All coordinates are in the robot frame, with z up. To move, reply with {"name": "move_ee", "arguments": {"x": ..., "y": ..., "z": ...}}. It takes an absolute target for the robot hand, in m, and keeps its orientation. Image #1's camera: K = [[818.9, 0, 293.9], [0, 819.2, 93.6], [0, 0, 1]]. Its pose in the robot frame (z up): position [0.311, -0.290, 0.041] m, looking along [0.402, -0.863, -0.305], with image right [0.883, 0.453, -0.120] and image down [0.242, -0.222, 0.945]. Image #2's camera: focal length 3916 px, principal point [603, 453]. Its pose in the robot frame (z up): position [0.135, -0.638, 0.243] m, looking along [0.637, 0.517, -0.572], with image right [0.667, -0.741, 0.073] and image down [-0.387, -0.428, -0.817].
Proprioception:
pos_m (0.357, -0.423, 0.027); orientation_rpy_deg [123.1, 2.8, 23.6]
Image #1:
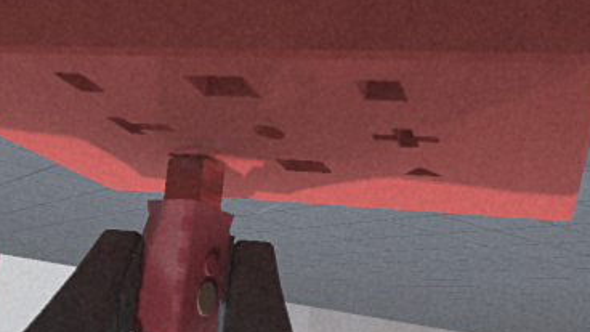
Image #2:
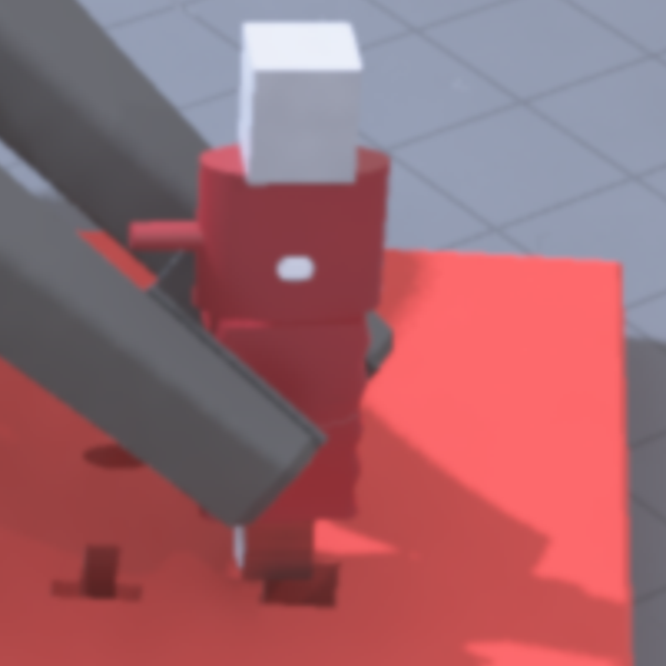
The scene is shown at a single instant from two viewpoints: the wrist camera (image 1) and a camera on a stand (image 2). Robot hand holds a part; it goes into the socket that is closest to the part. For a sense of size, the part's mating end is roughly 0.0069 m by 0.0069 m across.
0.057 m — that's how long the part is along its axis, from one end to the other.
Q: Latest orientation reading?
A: [123.1, 2.8, 23.6]

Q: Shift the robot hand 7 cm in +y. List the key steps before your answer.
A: Now at (0.357, -0.423, 0.027)
Move by (0.000, 0.070, 0.000)
x: 0.357 + 0.000 = 0.357
y: -0.423 + 0.070 = -0.353
z: 0.027 + 0.000 = 0.027
Answer: {"name": "move_ee", "arguments": {"x": 0.357, "y": -0.353, "z": 0.027}}

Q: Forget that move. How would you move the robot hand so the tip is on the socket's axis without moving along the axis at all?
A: {"name": "move_ee", "arguments": {"x": 0.358, "y": -0.426, "z": 0.027}}
